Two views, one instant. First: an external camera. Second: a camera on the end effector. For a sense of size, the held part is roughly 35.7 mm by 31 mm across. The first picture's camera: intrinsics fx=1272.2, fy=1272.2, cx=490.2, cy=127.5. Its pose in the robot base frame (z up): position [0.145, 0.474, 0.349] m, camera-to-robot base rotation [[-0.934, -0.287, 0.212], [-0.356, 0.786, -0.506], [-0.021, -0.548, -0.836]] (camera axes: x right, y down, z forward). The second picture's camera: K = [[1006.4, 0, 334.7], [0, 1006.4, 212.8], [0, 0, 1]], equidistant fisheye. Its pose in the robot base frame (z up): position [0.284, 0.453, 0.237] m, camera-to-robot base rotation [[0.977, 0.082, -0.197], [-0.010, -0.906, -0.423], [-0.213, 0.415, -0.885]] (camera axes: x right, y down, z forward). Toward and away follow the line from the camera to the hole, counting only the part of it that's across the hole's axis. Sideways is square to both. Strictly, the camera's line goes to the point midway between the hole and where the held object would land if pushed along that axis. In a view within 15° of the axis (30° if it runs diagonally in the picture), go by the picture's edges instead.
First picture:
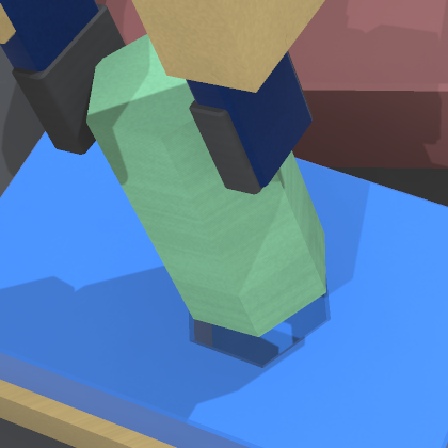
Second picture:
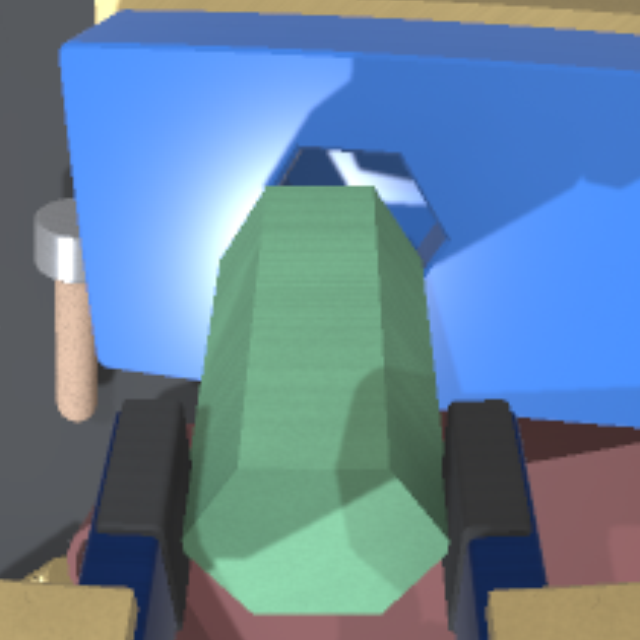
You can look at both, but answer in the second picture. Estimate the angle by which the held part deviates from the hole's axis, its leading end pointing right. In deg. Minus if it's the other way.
-14
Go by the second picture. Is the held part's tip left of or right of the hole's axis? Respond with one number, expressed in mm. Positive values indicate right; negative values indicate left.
-2.4
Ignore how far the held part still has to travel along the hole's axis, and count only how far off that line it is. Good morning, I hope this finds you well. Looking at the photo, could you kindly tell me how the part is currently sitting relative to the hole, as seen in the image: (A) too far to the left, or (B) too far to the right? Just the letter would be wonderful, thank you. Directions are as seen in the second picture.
A
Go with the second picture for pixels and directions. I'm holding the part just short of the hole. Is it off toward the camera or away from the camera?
It's off away from the camera.
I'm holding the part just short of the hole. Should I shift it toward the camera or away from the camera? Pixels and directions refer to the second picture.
I should shift it toward the camera.
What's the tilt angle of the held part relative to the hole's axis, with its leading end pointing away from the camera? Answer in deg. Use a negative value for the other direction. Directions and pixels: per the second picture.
-3
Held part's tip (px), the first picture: [260, 275]
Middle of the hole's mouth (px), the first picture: [257, 293]
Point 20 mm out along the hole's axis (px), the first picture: [242, 255]
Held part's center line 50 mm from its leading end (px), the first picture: [189, 123]
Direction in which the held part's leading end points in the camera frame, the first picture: [0.16, 0.70, 0.69]
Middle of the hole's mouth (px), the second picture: [348, 232]
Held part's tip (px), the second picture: [320, 259]
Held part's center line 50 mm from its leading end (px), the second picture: [316, 472]
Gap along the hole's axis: 11.2 mm
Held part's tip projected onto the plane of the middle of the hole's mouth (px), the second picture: [334, 232]
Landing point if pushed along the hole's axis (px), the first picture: [268, 296]
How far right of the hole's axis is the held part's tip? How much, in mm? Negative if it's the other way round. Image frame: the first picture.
2.1
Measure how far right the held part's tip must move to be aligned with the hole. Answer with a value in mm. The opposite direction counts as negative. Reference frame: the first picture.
-2.1
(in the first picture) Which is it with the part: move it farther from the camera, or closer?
Move it farther from the camera, 1.7 mm.
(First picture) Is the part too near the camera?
Yes
